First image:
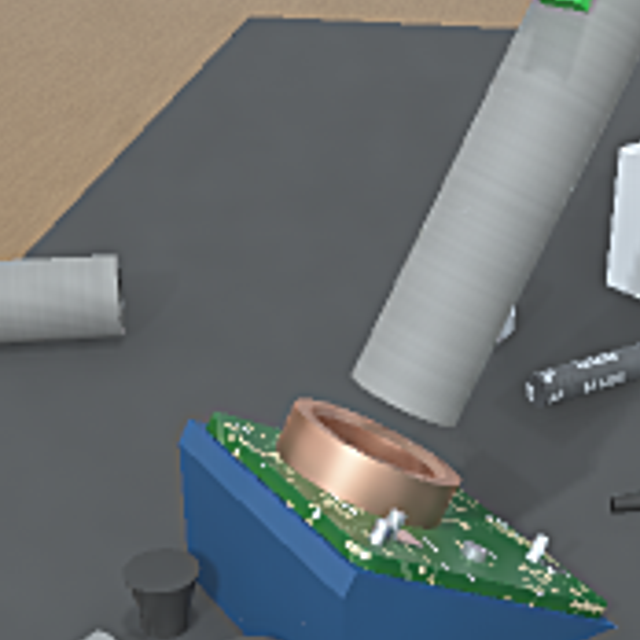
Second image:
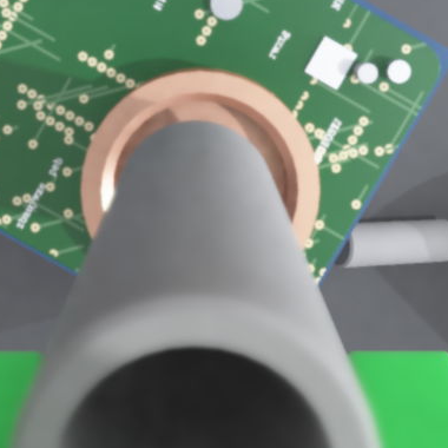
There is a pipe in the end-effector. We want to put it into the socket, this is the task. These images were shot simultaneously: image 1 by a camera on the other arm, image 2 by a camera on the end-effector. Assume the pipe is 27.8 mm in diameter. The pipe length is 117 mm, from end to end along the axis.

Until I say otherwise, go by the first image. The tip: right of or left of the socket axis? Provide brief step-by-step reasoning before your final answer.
Tip at [403, 400], socket at [378, 441]
Gap along the axis ≈ 11.8 mm
Pushed straight in, it lands at [382, 442]
Its miss has a component of 3.7 px right
Scale that way ≈ 4.09 px/mm
Offset = 3.7 / 4.09 = 0.9 mm
So: right

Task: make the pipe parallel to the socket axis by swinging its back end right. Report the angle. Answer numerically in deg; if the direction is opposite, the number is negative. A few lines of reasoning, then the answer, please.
Tip at [403, 400]
50 mm back along its center line: [496, 210]
If it were straight, that would be at [496, 211]
The difference has a component of 0.6 px left
At about 4.26 px/mm, that's 0.6 / 4.26 = 0.1 mm
Its back end leans asin(0.1 / 50) = 0° that way
So: 0

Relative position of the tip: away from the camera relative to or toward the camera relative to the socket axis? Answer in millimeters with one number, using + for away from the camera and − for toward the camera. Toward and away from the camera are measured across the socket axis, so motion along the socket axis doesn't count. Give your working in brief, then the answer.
Tip at [403, 400], socket at [378, 441]
Gap along the axis ≈ 11.8 mm
Pushed straight in, it lands at [382, 442]
Its miss has a component of 0.5 px away from the camera
Scale that way ≈ 0.77 px/mm
Offset = 0.5 / 0.77 = 0.6 mm
So: 0.6
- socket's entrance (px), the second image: [200, 190]
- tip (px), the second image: [195, 198]
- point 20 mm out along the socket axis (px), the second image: [200, 210]
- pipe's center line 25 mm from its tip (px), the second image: [195, 227]
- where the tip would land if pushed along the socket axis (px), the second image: [195, 186]
